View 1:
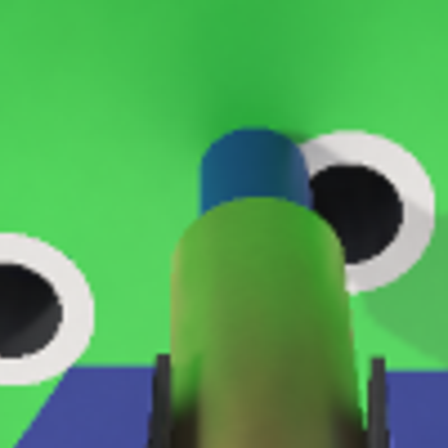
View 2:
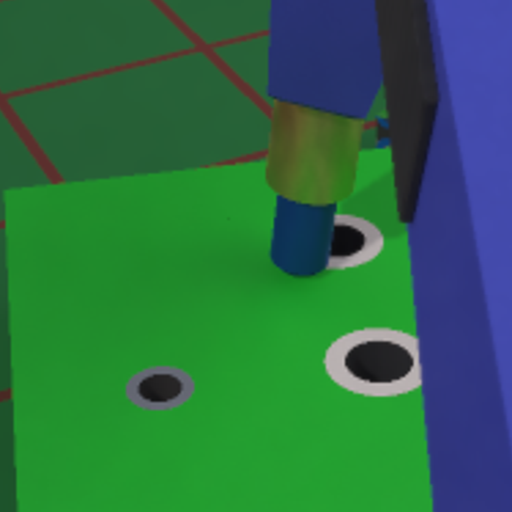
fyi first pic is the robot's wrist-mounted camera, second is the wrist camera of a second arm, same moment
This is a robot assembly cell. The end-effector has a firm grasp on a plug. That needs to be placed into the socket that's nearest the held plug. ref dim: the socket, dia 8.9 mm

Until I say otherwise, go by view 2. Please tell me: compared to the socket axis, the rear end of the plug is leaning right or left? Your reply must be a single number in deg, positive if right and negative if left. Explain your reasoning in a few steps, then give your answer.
Tip at (298, 264)
20 mm back along its center line: (314, 142)
If it were straight, that would be at (294, 141)
The difference has a component of 20.3 px right
At about 7.27 px/mm, that's 20.3 / 7.27 = 2.8 mm
Its rear end leans asin(2.8 / 20) = 8° that way, so its tip points left
=> 8
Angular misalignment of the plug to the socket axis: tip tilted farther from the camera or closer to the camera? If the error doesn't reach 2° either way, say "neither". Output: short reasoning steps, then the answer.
If it were straight, the plug would be seen about 56° from end-on
It's seen about 56° from end-on
Its rear end leans 56 - 56 = 0°
=> neither
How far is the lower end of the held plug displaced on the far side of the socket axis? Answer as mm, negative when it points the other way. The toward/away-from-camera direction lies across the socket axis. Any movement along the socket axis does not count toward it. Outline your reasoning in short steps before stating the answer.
View 2: tip at (298, 264), socket at (334, 240)
View 1: tip at (253, 166), socket at (347, 214)
Let g be the gap along the axis, d the offset away from view 2's camera, and s the offset to the right in view 2
s ≈ -5.3 mm
In view 2 it looks -3.3 mm out along the axis: 0.84 g + 0.55 d + 0.01 s = -3.3
In view 1 it looks -6.8 mm across the axis (right is positive): 1.0 d - 0.02 s = -6.8
Solving: g = 0.7 mm, d = -6.9 mm
=> -6.9
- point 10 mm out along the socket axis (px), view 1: (354, 272)
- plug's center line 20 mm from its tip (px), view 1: (261, 320)
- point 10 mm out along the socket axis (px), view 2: (333, 181)
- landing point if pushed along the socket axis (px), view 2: (298, 268)
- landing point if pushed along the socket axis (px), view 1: (253, 163)
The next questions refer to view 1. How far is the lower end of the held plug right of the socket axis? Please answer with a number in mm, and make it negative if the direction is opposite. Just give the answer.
-7.1
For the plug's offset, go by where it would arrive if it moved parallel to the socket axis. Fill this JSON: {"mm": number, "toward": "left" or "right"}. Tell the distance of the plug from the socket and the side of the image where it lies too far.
{"mm": 7.1, "toward": "left"}
